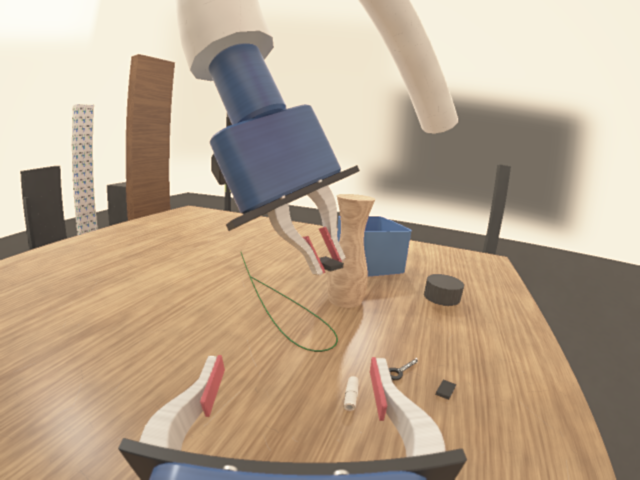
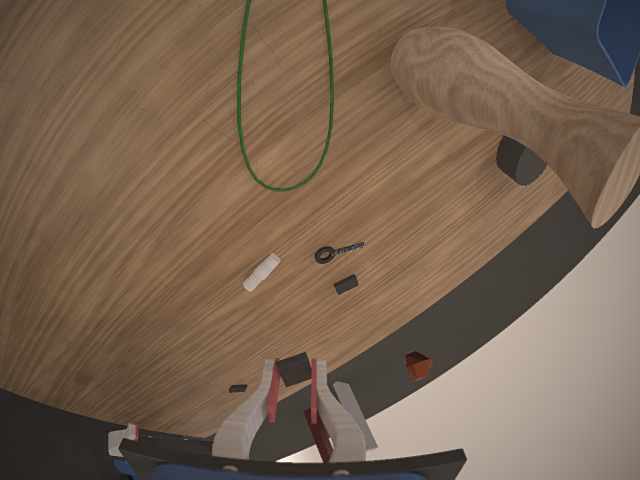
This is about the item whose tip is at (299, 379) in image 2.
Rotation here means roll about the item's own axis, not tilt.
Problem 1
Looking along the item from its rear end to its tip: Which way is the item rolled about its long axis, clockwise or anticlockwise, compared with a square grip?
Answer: anticlockwise

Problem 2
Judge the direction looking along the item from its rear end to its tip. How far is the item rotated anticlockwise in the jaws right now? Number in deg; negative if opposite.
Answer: 19

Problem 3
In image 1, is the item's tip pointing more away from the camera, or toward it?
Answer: toward

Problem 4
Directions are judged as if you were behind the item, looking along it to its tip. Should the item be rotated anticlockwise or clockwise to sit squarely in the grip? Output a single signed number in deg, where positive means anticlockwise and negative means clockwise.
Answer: -19
